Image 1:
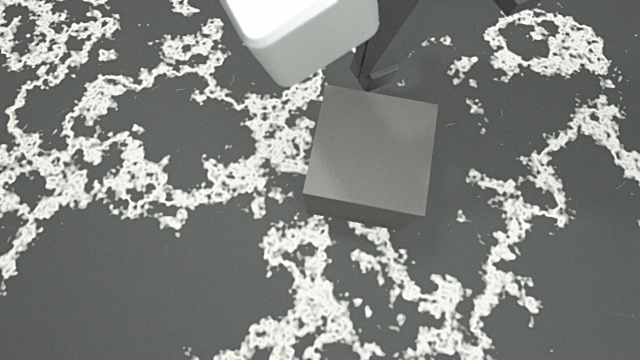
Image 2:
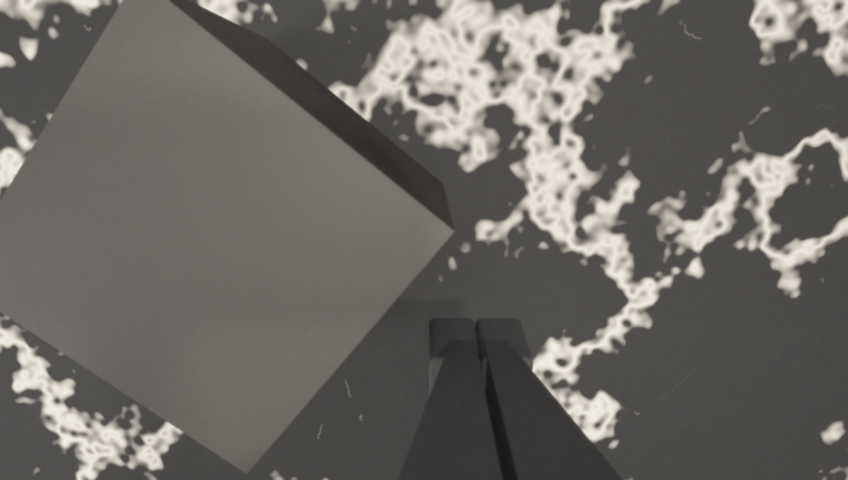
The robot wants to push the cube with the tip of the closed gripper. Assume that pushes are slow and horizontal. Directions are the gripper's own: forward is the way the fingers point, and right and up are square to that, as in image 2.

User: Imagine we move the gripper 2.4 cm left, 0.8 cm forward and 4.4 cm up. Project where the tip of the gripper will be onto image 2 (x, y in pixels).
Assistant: [357, 141]

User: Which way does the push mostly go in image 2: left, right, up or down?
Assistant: up

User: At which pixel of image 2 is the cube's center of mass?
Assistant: [259, 219]

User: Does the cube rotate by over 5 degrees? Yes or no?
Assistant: Yes

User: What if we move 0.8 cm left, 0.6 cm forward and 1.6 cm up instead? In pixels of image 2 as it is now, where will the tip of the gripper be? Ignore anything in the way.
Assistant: [437, 274]

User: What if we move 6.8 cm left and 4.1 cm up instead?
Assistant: [112, 169]
